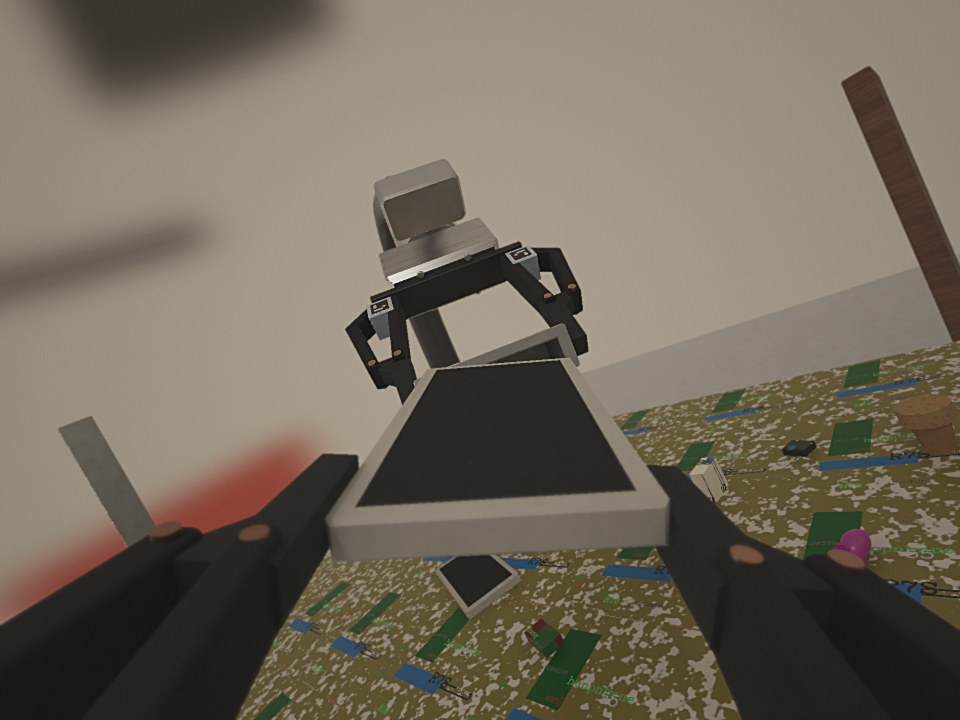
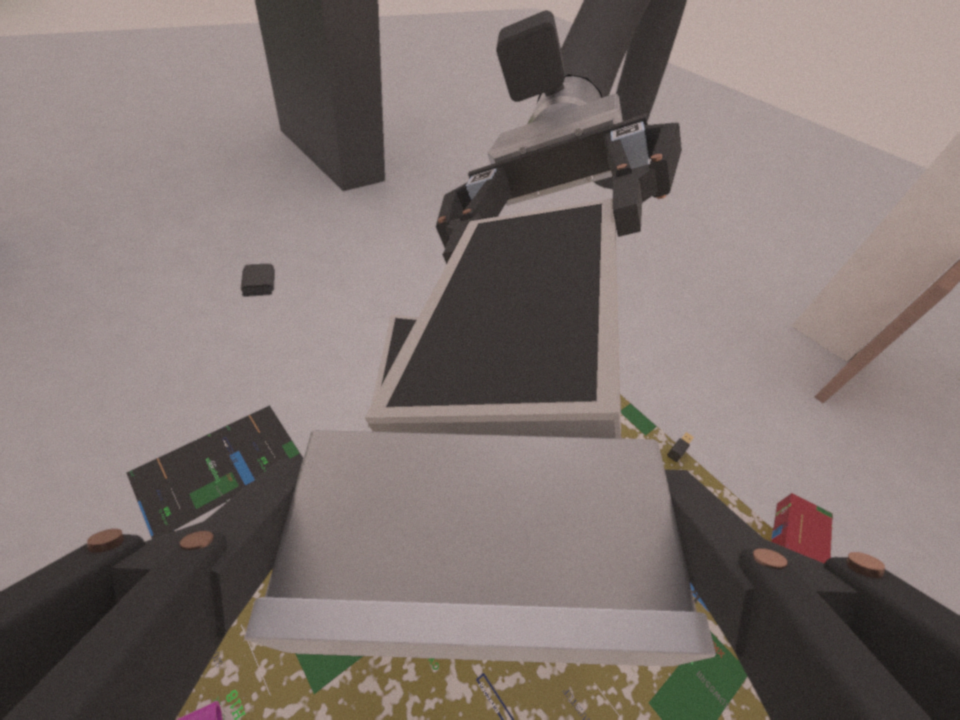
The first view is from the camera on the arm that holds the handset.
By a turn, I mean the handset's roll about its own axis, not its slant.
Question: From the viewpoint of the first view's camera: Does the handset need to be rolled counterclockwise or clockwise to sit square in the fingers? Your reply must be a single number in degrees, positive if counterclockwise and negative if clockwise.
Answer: -6.2
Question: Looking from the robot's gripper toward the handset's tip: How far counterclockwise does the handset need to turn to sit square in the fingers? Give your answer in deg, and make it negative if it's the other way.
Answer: -6.2
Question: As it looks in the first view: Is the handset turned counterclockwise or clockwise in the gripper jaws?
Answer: Counterclockwise
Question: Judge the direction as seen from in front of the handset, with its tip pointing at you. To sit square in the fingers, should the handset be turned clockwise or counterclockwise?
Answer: Counterclockwise
